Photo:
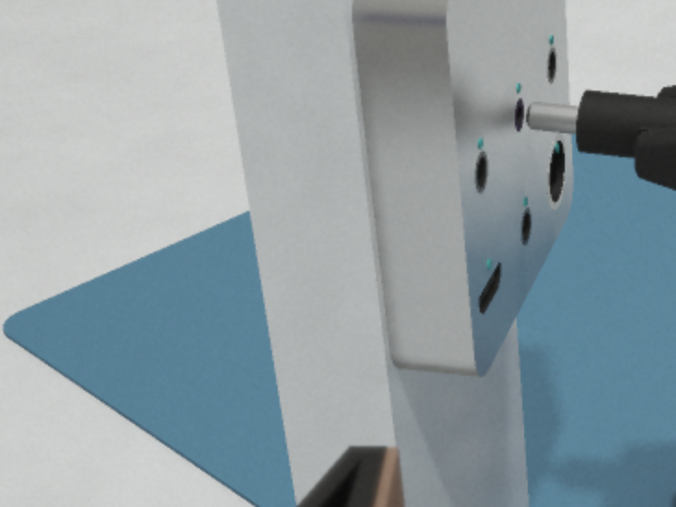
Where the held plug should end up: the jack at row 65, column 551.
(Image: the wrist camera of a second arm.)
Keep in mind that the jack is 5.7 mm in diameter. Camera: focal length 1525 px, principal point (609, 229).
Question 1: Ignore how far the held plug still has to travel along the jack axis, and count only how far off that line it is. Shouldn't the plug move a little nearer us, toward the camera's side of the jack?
No

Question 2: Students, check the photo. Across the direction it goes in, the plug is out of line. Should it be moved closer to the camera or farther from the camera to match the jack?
Farther

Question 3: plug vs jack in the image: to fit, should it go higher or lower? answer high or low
high

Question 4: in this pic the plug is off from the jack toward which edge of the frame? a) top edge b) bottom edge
b

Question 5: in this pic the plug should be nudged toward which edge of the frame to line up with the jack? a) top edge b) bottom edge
a

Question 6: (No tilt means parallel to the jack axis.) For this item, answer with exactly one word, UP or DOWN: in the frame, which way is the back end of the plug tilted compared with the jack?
DOWN
